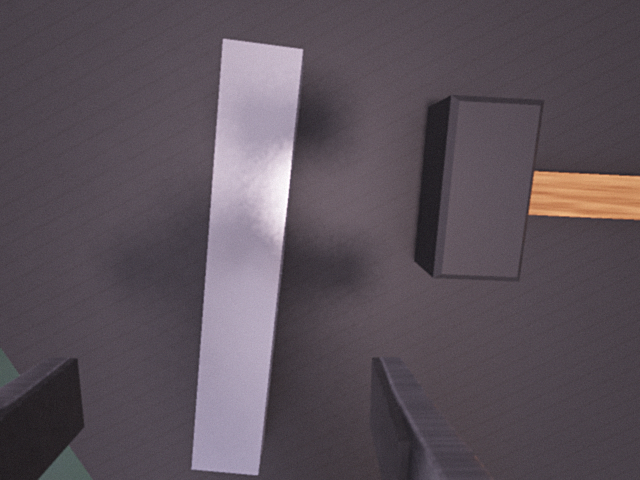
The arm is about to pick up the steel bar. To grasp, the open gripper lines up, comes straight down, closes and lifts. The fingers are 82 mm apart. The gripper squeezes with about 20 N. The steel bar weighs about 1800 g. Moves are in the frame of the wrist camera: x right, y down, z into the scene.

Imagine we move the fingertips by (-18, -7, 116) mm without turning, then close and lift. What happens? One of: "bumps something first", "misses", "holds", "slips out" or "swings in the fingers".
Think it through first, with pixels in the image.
Open fingertips: (170, 302) and (314, 302)
Their height above the table: 6 mm
Way in: clear.
The fingers overlap it by 21 mm from their tips.
Width at the pads: 39 mm
Once gripped, the pads press on it about 5° from head-on.
Weight: about 1800 g
Center of mass: (246, 271), 21 mm horizontally from the middle of where it's gripped
That's more twist than the pads can resist.
Answer: swings in the fingers

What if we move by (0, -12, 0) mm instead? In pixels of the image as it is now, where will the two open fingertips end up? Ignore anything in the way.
(82, 350) and (370, 350)

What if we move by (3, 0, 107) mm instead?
(201, 318) and (350, 318)

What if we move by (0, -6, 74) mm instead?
(175, 320) and (350, 320)

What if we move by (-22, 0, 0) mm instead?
(2, 392) and (292, 391)
